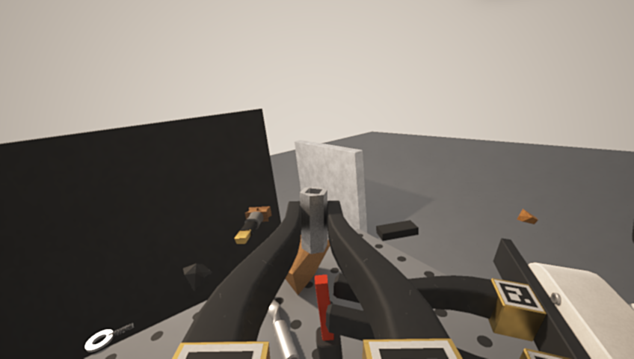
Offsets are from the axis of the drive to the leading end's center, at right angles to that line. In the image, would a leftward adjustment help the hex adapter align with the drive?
No
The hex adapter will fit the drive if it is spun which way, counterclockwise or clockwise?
counterclockwise
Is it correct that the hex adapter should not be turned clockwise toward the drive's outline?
Yes
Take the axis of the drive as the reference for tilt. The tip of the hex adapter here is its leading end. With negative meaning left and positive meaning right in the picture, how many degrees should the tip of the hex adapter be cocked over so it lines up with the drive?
6°
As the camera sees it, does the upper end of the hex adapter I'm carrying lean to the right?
Yes
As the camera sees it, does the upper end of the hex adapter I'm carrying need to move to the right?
No
